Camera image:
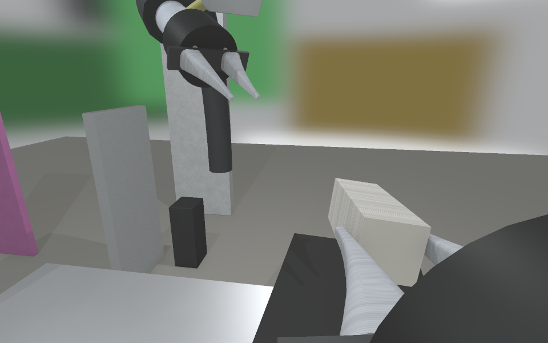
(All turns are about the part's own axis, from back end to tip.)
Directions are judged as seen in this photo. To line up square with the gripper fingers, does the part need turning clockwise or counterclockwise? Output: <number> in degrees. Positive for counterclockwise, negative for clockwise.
9
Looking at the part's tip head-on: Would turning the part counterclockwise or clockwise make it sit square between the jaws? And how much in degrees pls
9° clockwise
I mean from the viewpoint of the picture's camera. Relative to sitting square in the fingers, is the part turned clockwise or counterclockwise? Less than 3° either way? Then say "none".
Clockwise
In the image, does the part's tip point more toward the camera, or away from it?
Away
